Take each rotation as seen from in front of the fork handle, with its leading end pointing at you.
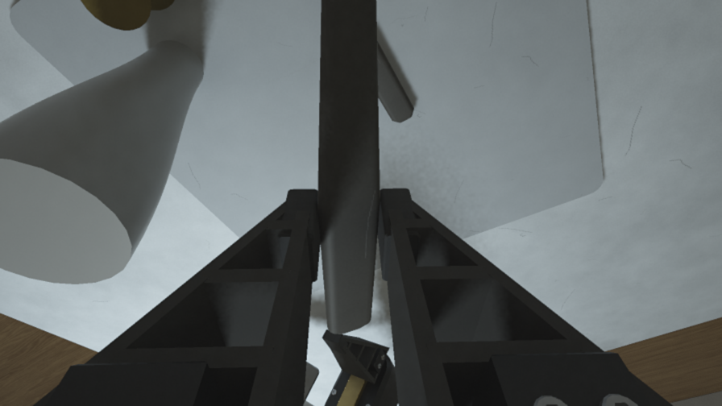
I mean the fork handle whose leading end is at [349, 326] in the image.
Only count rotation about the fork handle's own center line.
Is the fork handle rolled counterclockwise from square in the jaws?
no

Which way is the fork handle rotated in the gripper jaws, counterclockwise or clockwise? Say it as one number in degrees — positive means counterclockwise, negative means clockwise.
-18
